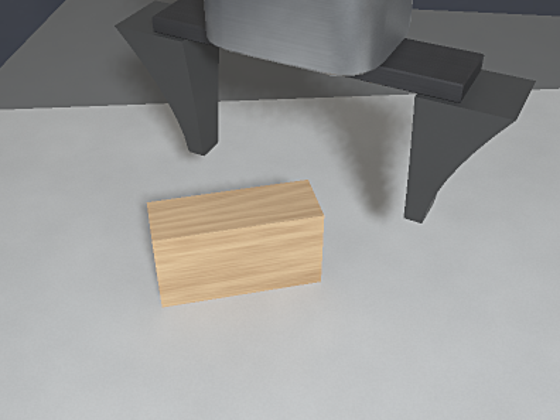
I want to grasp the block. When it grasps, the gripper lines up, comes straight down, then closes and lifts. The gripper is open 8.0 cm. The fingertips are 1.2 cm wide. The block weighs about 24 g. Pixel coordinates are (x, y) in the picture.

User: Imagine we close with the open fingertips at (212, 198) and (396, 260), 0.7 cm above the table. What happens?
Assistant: It slips out as the fingers close.
